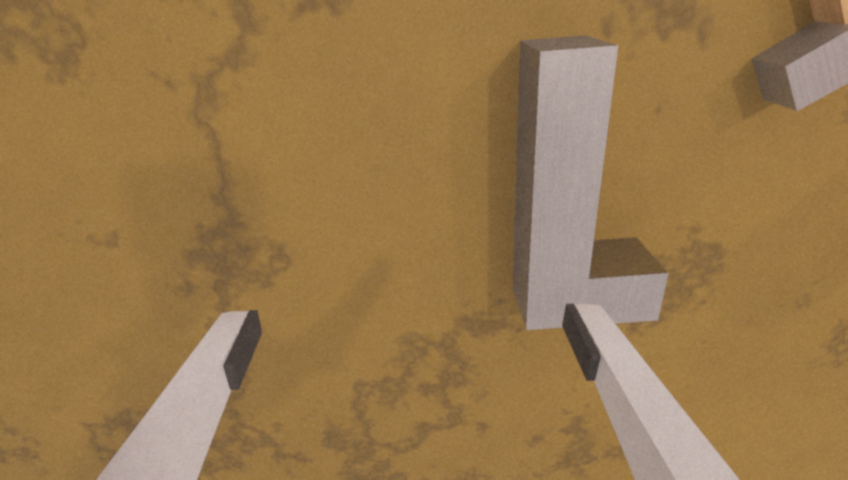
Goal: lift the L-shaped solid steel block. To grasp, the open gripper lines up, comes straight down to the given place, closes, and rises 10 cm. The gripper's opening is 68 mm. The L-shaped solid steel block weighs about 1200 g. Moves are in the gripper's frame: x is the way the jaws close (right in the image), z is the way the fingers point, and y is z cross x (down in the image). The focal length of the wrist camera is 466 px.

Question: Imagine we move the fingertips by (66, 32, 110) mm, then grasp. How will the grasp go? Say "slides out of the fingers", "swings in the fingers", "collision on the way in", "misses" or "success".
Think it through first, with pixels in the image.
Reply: Open fingertips: (481, 219) and (625, 216)
Their height above the table: 17 mm
Way in: clear.
The fingers overlap it by 17 mm from their tips.
Width at the pads: 28 mm
Once gripped, the pads press on it head-on.
Weight: about 1200 g
Center of mass: (567, 214), 7 mm horizontally from the middle of where it's gripped
The pads can hold that.
Answer: success
